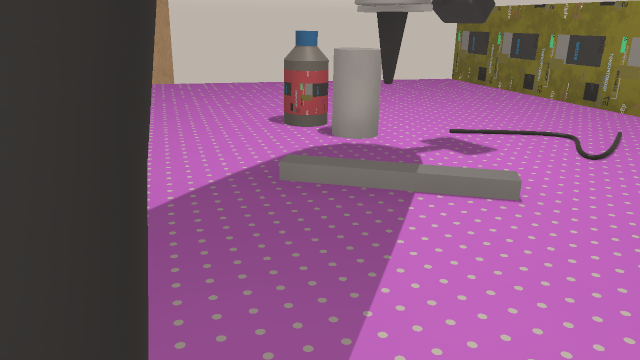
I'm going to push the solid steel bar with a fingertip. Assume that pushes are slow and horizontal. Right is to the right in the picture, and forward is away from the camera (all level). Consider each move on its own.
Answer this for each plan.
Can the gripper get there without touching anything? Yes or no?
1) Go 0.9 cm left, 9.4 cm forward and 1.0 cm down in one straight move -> No
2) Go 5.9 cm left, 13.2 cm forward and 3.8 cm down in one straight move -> No
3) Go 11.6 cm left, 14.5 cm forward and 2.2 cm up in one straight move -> Yes
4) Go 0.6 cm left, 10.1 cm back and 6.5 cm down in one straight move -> No
